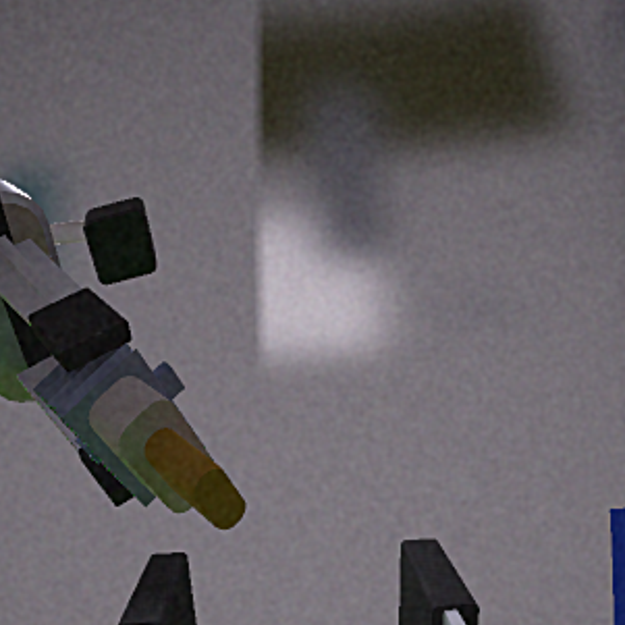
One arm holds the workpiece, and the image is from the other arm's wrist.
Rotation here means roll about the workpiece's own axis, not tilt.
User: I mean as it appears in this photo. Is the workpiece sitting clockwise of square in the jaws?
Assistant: No

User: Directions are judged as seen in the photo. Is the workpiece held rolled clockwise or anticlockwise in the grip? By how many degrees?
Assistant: 16° anticlockwise

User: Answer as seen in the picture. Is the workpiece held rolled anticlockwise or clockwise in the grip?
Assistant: Anticlockwise
